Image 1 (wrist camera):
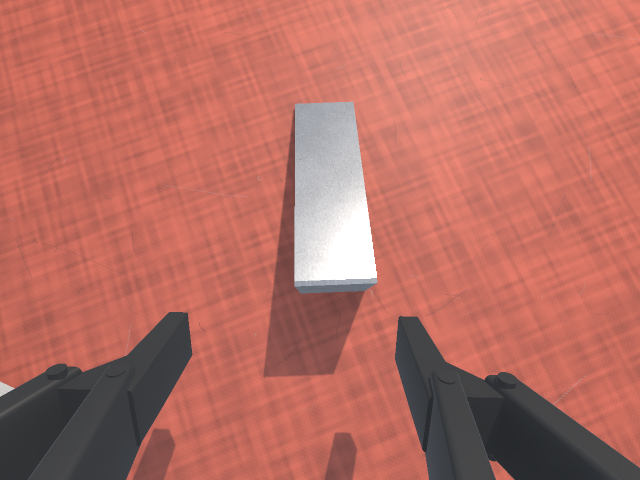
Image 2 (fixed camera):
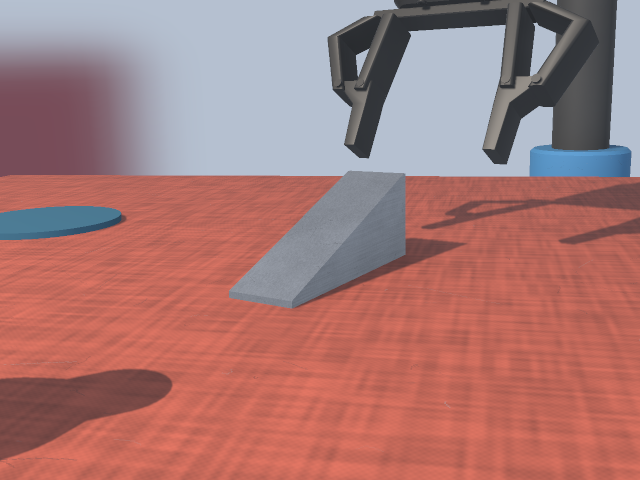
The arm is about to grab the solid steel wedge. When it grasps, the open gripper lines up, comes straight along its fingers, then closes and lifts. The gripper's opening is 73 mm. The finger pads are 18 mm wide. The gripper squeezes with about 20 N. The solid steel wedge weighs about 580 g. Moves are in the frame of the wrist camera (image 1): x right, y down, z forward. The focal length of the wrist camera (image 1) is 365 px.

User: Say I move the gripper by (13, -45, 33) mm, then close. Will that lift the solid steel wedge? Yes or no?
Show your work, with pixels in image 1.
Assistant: Open fingertips: (246, 213) and (411, 215)
Their height above the table: 27 mm
Way in: clear.
The fingers overlap it by 16 mm from their tips.
Width at the pads: 32 mm
Once gripped, the pads press on it head-on.
Weight: about 580 g
Center of mass: (330, 213)
The pads can hold that.
Answer: Yes
